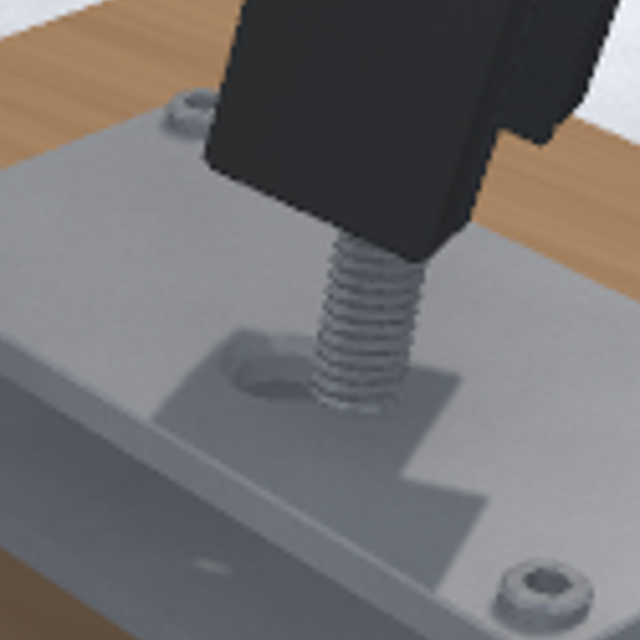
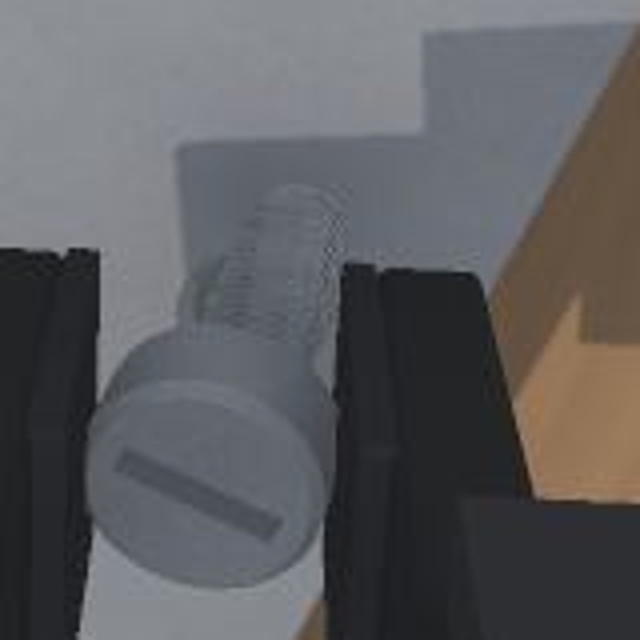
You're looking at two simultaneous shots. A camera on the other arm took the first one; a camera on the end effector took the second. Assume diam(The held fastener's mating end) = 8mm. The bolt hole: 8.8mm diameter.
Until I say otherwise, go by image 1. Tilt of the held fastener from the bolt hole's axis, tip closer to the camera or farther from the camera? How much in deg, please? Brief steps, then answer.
Tip at [354, 396]
10 mm back along its center line: [375, 281]
If it were straight, that would be at [365, 289]
The difference has a component of 10.5 px farther from the camera
At about 6.03 px/mm, that's 10.5 / 6.03 = 1.7 mm
Its back end leans asin(1.7 / 10) = 10° that way, so its tip points closer to the camera
Answer: closer, 10 degrees
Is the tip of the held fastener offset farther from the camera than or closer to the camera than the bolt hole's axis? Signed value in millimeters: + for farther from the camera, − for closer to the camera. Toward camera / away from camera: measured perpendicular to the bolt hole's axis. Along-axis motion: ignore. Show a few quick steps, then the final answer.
Image 1: tip at [354, 396], bolt hole at [285, 366]
Image 2: tip at [299, 231], bolt hole at [253, 316]
Let g be the gap along the axis, d the offset away from image 1's camera, and s the offset to the right in image 1
s ≈ 6.0 mm
In image 1 it looks -2.2 mm out along the axis: 0.86 g + 0.5 d - 0.01 s = -2.2
In image 2 it looks 3.1 mm across the axis (right is positive): -0.93 d - 0.36 s = 3.1
Solving: g = 0.8 mm, d = -5.7 mm
Answer: -5.7
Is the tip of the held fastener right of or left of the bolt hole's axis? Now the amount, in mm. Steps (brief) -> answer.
Tip at [354, 396], bolt hole at [285, 366]
Gap along the axis ≈ 0.8 mm
Pushed straight in, it lands at [353, 405]
Its miss has a component of 72.1 px right
Scale that way ≈ 11.94 px/mm
Offset = 72.1 / 11.94 = 6.0 mm
Answer: right, 6.0 mm
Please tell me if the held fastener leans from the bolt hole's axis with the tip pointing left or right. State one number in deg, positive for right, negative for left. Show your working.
Tip at [354, 396]
10 mm back along its center line: [375, 281]
If it were straight, that would be at [365, 289]
The difference has a component of 9.0 px right
At about 12.42 px/mm, that's 9.0 / 12.42 = 0.7 mm
Its back end leans asin(0.7 / 10) = 4° that way, so its tip points left
Answer: -4
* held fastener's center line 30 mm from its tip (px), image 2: [207, 468]
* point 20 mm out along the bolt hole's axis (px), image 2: [249, 476]
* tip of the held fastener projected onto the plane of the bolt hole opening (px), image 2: [299, 225]
